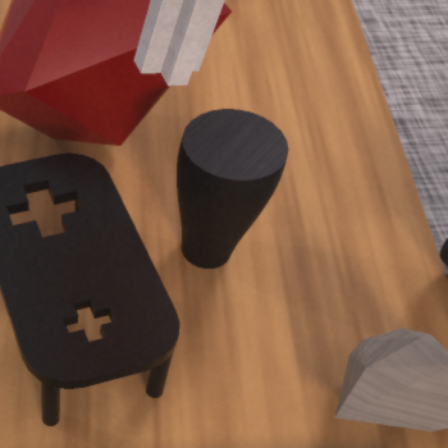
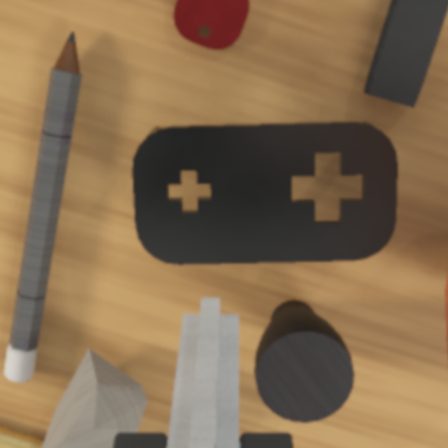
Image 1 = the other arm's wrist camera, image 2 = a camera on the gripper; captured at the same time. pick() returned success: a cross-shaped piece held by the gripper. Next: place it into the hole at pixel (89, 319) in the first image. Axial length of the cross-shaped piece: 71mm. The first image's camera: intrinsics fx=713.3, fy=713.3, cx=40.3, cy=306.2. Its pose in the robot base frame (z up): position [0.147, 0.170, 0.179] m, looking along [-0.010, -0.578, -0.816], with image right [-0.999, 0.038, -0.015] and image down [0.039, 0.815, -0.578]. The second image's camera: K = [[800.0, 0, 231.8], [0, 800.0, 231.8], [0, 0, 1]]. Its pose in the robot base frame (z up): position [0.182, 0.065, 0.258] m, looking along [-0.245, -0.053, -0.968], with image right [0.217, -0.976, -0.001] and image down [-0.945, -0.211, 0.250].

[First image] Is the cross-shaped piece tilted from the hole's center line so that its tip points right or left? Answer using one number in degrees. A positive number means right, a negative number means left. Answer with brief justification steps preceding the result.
Tip at (165, 68)
10 mm back along its center line: (181, 19)
If it were straight, that would be at (172, 20)
The difference has a component of 8.5 px right
At about 5.67 px/mm, that's 8.5 / 5.67 = 1.5 mm
Its back end leans asin(1.5 / 10) = 9° that way, so its tip points left
So: -9
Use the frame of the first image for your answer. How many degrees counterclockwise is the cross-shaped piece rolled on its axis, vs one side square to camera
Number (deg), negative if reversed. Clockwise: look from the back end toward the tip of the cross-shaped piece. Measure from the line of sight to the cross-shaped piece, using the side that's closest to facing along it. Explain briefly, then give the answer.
Across its tip, its midline runs from (139, 69) to (191, 67)
Square to the camera, that would run from (138, 60) to (193, 76)
So it's rolled about 31° counterclockwise
So: 31
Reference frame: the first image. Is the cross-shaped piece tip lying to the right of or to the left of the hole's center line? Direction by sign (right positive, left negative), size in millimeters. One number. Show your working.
Tip at (165, 68), hole at (89, 319)
Gap along the axis ≈ 67.3 mm
Pushed straight in, it lands at (133, 283)
Its miss has a component of 39.5 px right
Scale that way ≈ 3.84 px/mm
Offset = 39.5 / 3.84 = 10.3 mm
So: 10.3
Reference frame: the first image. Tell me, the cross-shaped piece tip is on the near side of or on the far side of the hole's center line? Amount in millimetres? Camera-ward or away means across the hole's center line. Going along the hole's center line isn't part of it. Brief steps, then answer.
The first image: tip at (165, 68), hole at (89, 319)
The second image: tip at (211, 320), hole at (189, 192)
Let g be the gap along the axis, d the offset away from the first image's camera, and s the offset to the right in the first image
s ≈ 10.3 mm
In the first image it looks 48.5 mm out along the axis: 0.56 g + 0.82 d - 0.04 s = 48.5
In the second image it looks 11.7 mm across the axis (right is positive): 0.99 d - 0.14 s = 11.7
Solving: g = 67.9 mm, d = 13.3 mm
So: 13.3 mm to the far side
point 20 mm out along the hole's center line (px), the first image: (92, 271)
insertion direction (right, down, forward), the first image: [0.01, 0.58, 0.82]
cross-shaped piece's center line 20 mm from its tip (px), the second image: (208, 372)
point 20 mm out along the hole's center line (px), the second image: (185, 207)
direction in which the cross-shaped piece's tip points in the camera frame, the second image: [0.00, -0.40, 0.91]
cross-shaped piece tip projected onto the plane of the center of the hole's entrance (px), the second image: (217, 240)
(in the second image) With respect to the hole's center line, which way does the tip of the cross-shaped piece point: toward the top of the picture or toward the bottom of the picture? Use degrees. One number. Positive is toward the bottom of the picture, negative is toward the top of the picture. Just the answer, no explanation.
-9
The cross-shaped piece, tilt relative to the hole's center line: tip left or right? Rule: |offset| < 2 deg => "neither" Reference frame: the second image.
neither
